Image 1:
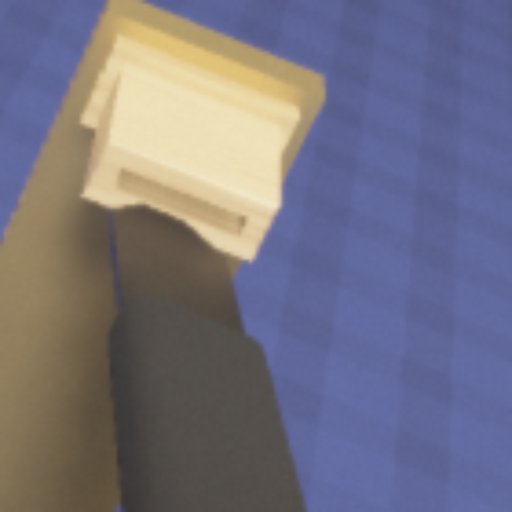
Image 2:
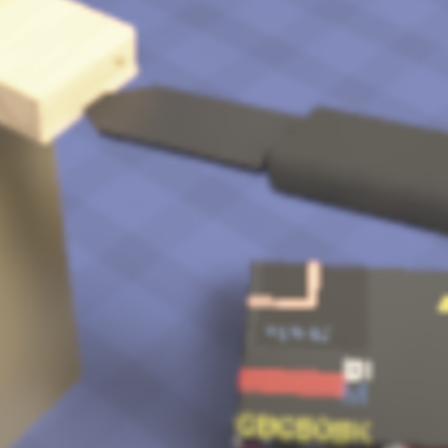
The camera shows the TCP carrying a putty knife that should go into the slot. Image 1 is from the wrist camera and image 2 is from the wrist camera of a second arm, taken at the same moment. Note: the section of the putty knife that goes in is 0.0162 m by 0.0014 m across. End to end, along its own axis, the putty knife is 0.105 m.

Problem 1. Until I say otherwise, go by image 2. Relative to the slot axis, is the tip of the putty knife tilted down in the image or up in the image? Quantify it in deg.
Down, 10°
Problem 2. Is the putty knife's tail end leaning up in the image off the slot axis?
Yes
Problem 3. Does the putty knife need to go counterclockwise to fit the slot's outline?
Yes
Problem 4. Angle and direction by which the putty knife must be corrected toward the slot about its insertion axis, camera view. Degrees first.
4° counterclockwise
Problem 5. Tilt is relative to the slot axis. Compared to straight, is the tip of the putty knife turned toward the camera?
No
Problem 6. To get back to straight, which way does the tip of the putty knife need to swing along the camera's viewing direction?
Toward the camera
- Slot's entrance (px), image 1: (180, 203)
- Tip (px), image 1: (163, 213)
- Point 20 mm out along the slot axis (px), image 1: (171, 282)
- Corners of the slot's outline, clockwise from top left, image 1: (121, 168), (248, 217), (238, 237), (112, 188)
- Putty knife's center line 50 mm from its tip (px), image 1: (193, 386)
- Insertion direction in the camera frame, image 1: [0.02, -0.42, 0.91]
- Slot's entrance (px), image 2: (90, 85)
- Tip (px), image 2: (92, 101)
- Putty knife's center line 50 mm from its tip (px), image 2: (351, 161)
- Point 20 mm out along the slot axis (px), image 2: (183, 128)
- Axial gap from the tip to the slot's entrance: 1.7 mm
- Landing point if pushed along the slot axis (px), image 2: (84, 97)
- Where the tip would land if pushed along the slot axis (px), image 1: (164, 207)
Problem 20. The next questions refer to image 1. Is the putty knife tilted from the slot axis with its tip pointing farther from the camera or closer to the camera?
Farther
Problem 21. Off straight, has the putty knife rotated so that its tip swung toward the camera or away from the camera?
Away from the camera
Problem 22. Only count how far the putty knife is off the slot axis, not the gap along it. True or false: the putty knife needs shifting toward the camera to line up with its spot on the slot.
True
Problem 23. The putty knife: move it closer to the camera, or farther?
Closer
